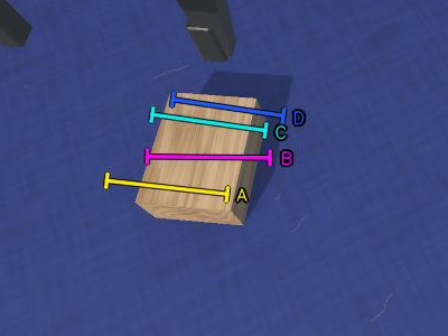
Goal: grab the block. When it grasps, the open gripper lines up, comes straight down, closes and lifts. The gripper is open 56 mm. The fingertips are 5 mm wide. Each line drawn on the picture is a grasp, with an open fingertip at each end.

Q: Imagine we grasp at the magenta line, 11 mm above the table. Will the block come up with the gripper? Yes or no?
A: Yes
